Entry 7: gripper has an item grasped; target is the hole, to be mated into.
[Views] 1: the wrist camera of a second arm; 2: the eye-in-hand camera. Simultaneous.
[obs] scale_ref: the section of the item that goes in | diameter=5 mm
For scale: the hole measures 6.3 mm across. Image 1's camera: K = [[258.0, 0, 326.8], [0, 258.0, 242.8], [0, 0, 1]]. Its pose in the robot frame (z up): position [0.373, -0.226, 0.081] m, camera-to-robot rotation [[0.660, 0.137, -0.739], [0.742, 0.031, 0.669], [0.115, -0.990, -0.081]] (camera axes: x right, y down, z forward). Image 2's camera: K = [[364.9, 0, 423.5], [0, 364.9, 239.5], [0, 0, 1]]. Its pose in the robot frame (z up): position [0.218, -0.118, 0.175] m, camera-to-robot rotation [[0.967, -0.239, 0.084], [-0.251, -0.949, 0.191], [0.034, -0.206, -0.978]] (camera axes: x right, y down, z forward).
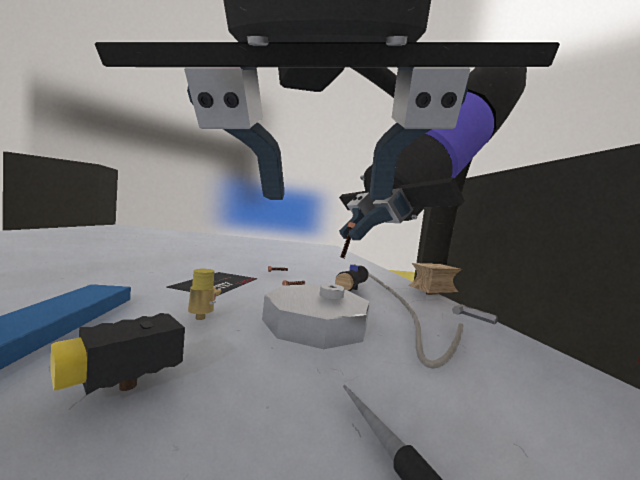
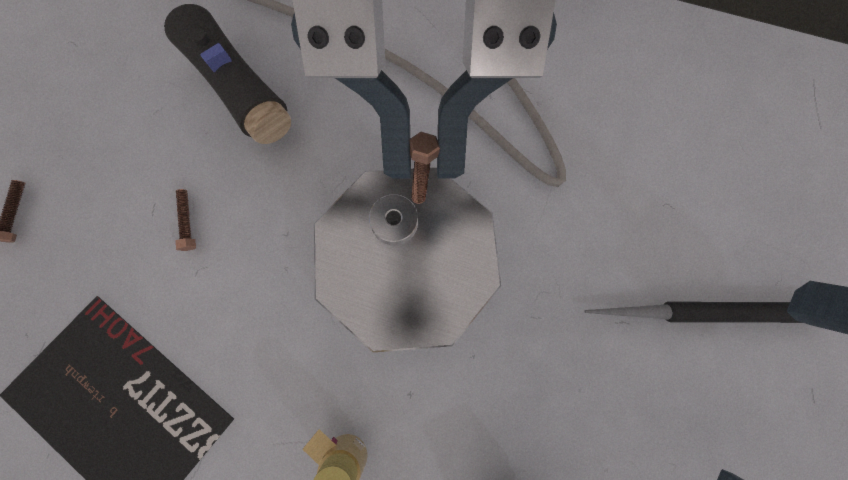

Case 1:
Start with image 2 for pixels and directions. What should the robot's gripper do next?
Swing the item's rear end 3.1° left and 12.6° closer to the camera, pivoting on its tip. Shift the item 9.9 mm left and 0.7 mm farther from the camera. Then slide it straight in.
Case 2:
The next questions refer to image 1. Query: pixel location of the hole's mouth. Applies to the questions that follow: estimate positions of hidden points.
[332, 286]
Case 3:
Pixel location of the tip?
[342, 257]
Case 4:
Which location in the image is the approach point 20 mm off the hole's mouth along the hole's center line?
[335, 263]
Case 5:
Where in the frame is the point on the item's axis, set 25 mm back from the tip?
[352, 228]
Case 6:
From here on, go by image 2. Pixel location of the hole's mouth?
[393, 217]
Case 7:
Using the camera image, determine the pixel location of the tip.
[418, 197]
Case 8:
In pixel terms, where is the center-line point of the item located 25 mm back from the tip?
[423, 152]
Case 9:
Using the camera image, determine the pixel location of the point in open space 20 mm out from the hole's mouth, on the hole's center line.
[390, 202]
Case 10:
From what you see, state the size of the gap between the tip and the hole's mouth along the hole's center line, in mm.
26.3 mm
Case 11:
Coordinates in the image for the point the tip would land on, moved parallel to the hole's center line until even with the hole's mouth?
[417, 217]
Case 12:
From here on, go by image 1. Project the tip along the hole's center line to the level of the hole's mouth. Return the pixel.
[338, 290]
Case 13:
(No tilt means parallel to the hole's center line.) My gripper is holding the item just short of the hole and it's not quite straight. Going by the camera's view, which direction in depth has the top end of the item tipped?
Away from the camera
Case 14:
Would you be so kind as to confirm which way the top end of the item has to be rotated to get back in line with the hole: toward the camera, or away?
Toward
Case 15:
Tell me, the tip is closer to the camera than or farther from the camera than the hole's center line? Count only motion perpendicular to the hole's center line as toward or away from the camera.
Closer
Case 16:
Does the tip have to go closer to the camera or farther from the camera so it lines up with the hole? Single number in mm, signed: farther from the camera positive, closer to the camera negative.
8.5
